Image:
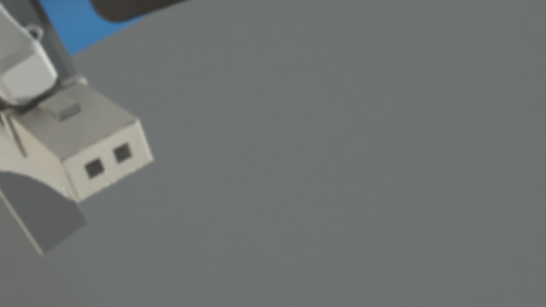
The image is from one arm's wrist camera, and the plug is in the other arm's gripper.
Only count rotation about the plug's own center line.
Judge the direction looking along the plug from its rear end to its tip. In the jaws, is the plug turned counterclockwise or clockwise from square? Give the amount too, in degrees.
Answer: 7 degrees counterclockwise
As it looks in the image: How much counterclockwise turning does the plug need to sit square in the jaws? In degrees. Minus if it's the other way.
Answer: 7
